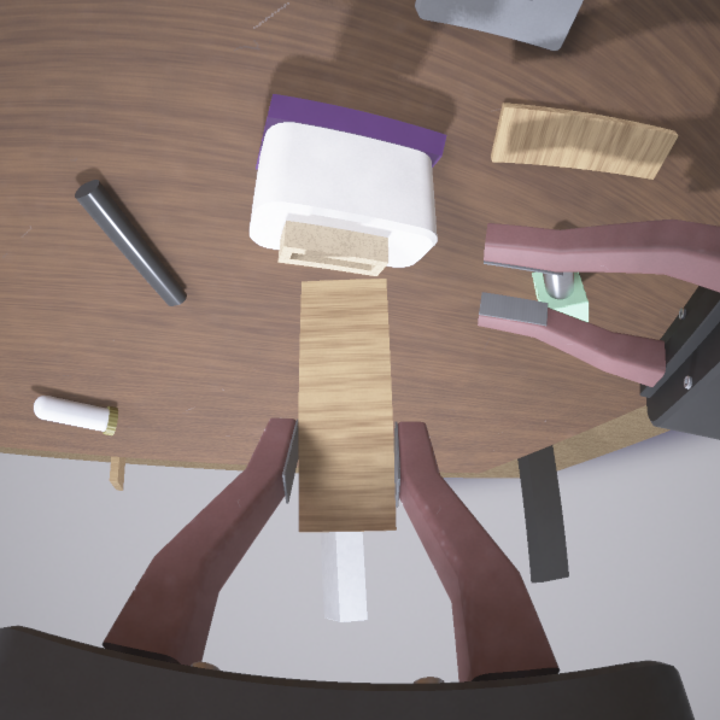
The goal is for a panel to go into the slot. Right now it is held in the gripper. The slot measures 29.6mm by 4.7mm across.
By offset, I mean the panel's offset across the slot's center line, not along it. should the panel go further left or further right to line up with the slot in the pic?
further left
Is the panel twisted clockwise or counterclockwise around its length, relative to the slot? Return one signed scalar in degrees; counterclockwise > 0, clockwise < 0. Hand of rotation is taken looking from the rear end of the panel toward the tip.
20.0
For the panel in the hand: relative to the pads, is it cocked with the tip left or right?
left
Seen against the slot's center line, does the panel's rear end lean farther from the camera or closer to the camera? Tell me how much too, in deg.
closer, 5.3°
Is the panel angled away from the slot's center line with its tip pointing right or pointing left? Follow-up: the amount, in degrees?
left, 1.6°
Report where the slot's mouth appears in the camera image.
[333, 261]
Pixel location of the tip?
[344, 281]
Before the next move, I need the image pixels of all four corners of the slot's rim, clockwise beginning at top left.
[292, 252], [375, 265], [371, 271], [289, 259]
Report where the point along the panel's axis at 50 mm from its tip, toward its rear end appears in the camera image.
[345, 427]
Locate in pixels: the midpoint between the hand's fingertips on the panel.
[346, 433]
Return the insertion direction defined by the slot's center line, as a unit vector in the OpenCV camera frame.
[0.01, -0.99, 0.14]
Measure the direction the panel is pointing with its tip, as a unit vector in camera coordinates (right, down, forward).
[-0.02, -0.97, 0.23]
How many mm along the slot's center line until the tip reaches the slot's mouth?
8.3 mm
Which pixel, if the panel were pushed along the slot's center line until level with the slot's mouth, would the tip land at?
[344, 260]
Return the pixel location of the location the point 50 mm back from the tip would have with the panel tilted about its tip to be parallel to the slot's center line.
[340, 430]
